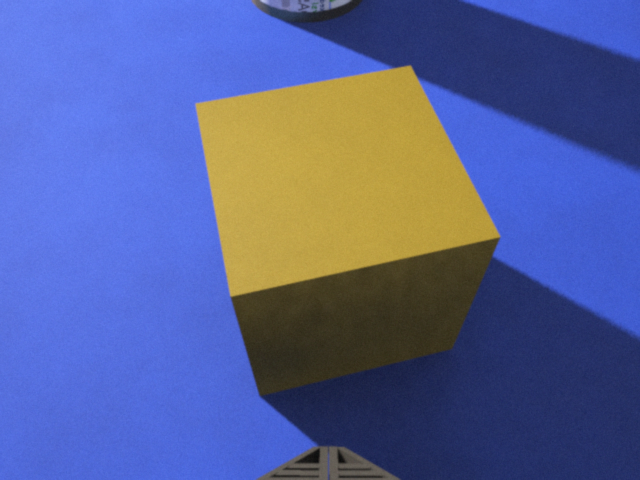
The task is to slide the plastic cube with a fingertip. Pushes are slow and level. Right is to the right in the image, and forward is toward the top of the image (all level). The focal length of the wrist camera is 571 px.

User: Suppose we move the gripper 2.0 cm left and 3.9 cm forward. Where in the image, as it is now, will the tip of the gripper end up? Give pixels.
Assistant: (247, 301)

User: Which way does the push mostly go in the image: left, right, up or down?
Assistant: up

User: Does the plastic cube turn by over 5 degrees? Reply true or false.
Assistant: true
